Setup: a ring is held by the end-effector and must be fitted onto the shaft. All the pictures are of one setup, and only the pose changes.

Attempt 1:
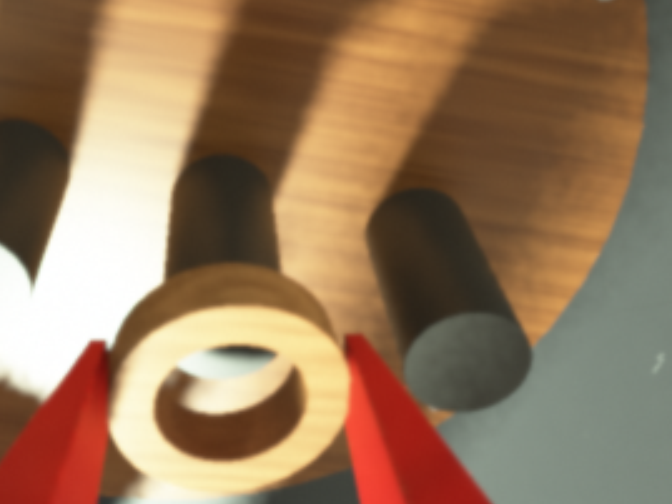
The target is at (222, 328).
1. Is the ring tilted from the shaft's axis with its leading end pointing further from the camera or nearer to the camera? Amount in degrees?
0 degrees

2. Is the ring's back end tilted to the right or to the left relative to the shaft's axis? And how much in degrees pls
Right, 6 degrees

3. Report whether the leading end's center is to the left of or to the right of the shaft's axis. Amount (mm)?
0.0 mm
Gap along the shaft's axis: 11.0 mm

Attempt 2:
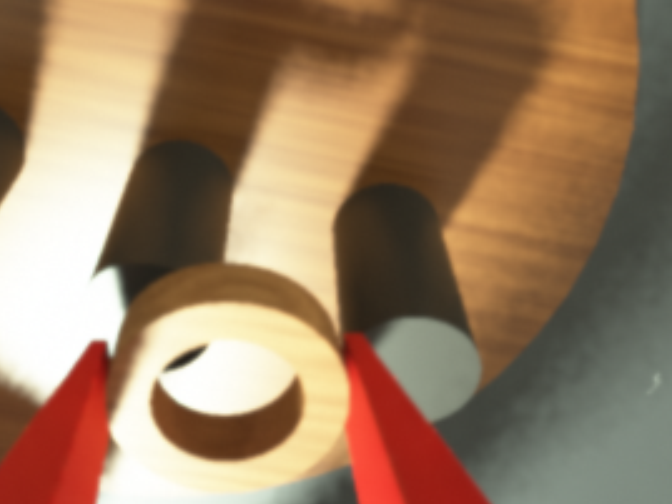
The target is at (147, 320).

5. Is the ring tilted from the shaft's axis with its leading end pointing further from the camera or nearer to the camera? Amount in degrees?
Further, 2 degrees

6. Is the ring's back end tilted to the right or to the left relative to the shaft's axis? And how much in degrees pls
Right, 4 degrees

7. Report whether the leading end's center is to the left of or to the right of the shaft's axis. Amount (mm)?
Right, 15.5 mm
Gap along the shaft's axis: 4.2 mm

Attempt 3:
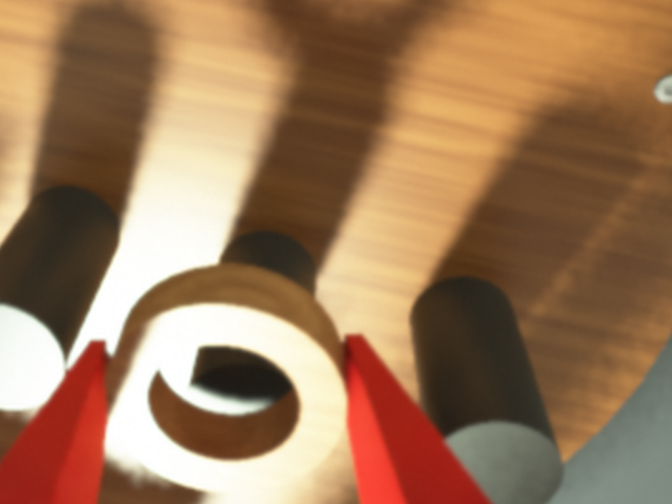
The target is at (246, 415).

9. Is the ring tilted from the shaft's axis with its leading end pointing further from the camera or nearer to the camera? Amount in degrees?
Nearer, 2 degrees

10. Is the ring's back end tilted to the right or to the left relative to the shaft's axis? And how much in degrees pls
Right, 1 degree

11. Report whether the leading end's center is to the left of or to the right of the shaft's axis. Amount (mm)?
Left, 4.8 mm
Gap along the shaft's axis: 5.4 mm

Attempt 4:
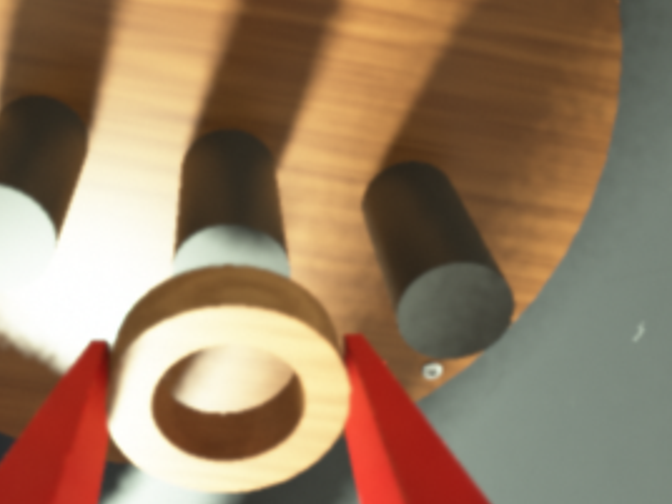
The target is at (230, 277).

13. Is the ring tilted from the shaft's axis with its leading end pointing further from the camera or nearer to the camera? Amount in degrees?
Nearer, 2 degrees

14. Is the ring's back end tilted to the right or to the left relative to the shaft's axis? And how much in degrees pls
Right, 2 degrees

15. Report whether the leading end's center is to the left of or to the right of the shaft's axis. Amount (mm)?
Left, 1.5 mm
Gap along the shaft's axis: 28.3 mm

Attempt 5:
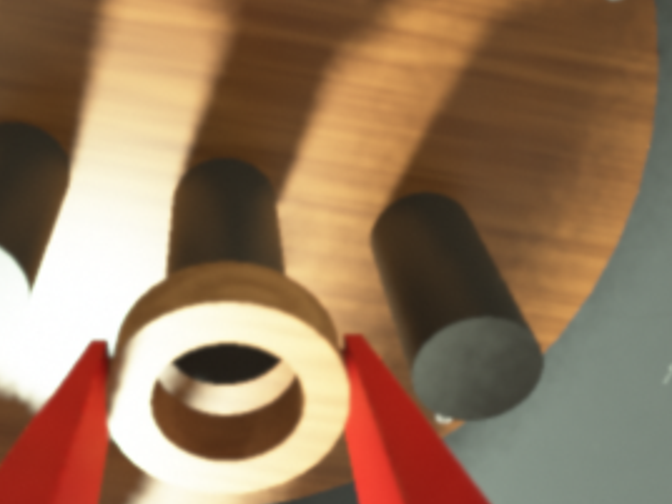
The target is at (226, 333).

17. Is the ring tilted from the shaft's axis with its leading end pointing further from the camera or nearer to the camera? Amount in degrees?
0 degrees

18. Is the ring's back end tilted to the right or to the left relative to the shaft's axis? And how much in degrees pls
0 degrees

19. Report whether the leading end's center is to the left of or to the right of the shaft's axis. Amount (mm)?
0.0 mm
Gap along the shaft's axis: 7.1 mm

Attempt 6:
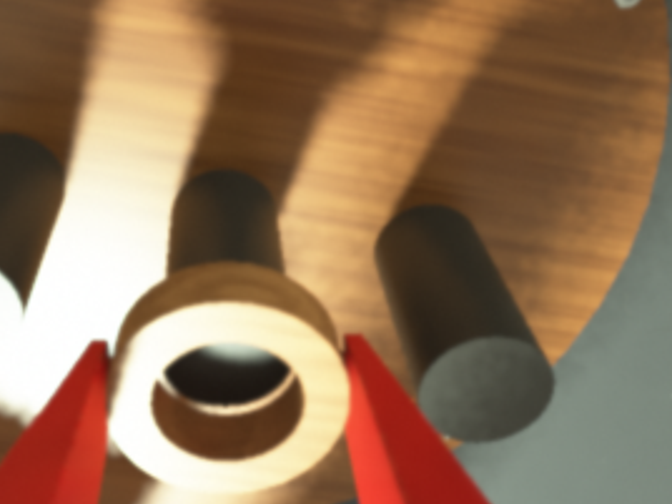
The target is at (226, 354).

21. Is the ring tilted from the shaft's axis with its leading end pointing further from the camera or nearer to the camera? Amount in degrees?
0 degrees

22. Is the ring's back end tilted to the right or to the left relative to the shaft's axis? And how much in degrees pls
0 degrees

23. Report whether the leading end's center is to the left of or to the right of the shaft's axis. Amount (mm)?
Left, 0.1 mm
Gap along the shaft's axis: 1.0 mm

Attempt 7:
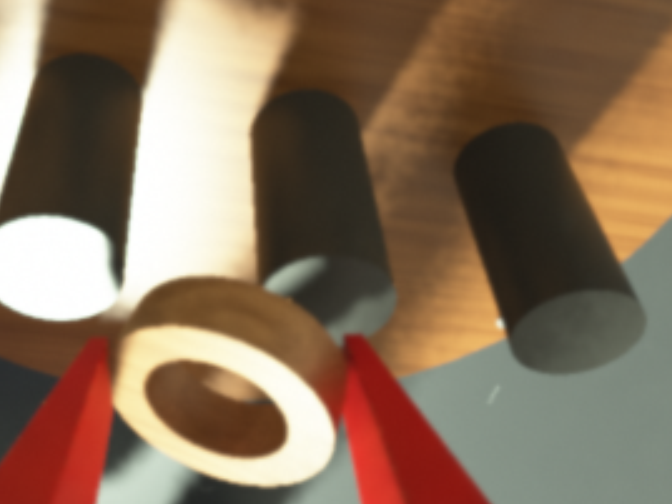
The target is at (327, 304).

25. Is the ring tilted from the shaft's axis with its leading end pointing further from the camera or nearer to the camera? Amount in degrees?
Further, 3 degrees

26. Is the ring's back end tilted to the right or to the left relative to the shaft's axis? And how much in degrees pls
Left, 20 degrees

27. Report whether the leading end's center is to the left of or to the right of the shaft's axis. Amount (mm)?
Left, 17.1 mm
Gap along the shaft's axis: 7.8 mm

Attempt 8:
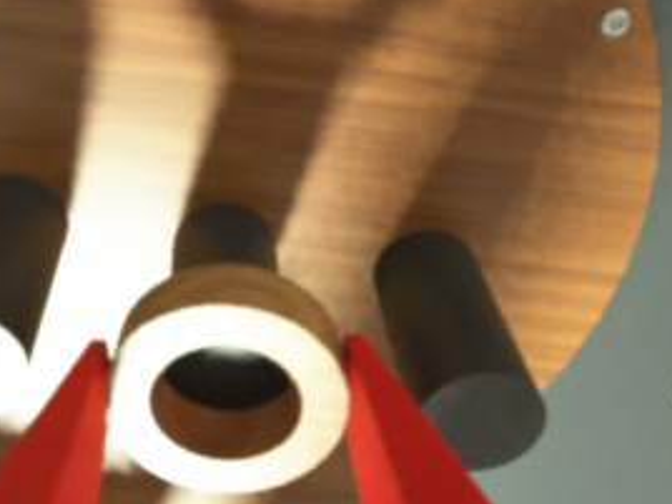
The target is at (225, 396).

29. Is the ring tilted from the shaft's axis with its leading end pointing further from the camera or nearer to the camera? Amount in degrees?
0 degrees

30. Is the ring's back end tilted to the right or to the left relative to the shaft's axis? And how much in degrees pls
Left, 3 degrees

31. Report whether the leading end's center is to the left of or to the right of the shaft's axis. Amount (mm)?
Right, 0.6 mm
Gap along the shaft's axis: 1.3 mm
